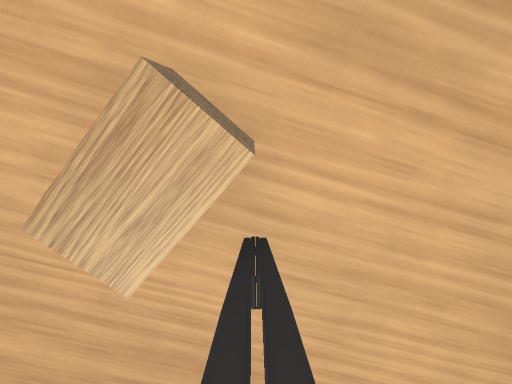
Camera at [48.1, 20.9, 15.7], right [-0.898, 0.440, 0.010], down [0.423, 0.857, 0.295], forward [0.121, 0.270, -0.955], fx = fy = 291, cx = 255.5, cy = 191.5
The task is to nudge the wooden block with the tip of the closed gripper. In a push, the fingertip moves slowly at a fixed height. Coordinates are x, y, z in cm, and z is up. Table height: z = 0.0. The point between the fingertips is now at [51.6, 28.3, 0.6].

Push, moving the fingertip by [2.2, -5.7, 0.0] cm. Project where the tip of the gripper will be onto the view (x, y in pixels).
[171, 181]

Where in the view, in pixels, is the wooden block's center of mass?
[151, 179]

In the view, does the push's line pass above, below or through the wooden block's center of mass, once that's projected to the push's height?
Through it

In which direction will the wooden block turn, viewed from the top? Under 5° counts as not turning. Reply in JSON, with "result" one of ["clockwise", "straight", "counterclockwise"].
{"result": "straight"}
